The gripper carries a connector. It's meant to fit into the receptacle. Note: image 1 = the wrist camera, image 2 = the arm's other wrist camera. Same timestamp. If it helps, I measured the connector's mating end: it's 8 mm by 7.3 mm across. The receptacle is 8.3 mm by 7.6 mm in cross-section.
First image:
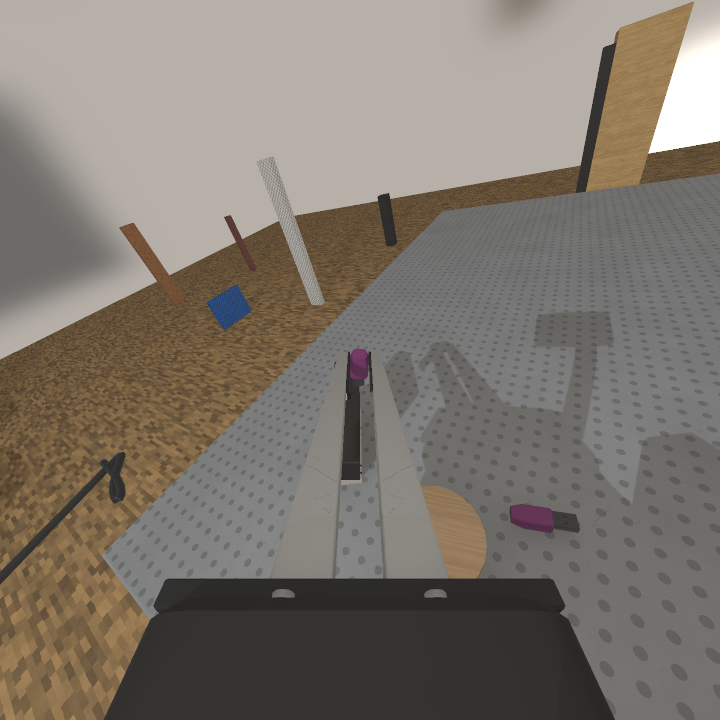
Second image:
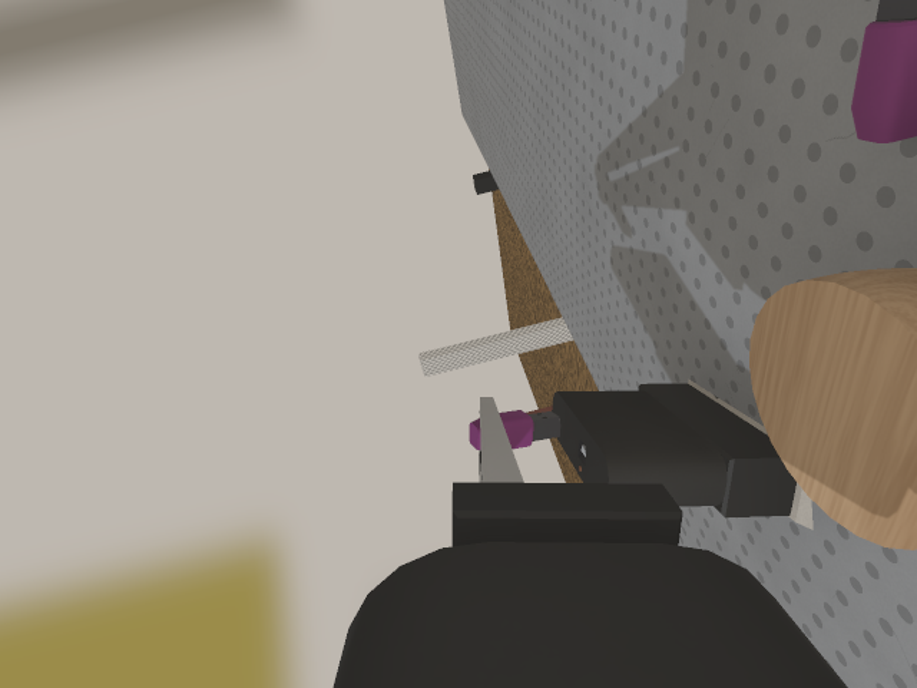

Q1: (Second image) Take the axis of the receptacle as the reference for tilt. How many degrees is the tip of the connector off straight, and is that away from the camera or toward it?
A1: 16°, away from the camera
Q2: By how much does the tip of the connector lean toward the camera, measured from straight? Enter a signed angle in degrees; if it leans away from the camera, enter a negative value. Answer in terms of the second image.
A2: -16°
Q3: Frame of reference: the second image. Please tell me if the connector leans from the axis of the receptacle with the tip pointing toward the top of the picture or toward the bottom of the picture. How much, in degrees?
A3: Up, 7°
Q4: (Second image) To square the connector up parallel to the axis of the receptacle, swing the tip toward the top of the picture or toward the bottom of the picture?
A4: Down
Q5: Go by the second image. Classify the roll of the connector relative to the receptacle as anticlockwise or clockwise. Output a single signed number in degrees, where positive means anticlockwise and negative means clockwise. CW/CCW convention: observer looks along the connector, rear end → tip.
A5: 0
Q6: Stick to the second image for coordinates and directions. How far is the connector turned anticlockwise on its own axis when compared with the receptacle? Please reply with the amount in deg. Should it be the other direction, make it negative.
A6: 0
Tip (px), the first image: (359, 381)
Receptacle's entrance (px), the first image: (345, 396)
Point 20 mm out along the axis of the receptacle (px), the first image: (344, 374)
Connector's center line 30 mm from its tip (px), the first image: (359, 356)
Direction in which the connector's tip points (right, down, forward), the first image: [-0.01, 0.56, 0.83]
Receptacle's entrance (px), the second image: (582, 452)
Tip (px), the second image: (555, 423)
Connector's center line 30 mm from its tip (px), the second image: (479, 435)
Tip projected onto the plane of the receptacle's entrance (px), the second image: (579, 422)
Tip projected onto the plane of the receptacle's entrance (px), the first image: (359, 391)
